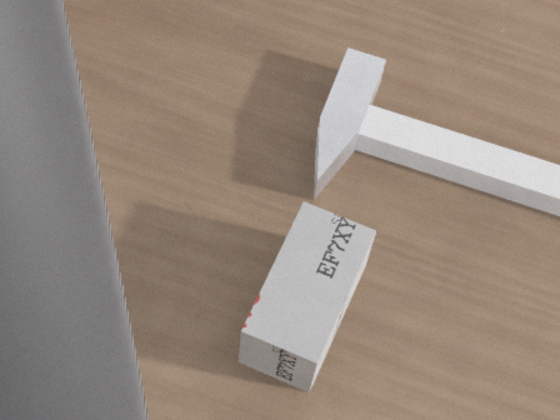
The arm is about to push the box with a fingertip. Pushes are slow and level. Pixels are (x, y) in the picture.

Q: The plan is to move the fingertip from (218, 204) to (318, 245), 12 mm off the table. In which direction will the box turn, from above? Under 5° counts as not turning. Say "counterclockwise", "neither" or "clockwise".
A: clockwise
